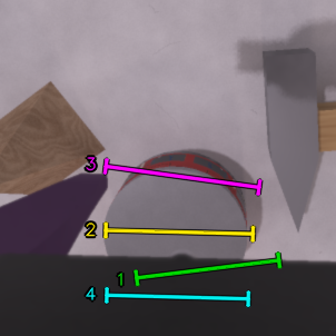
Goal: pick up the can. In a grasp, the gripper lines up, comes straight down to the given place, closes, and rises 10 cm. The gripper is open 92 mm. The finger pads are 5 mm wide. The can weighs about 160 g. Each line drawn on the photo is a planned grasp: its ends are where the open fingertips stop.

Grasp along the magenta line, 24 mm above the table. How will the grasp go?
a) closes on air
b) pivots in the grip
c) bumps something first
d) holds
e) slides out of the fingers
e
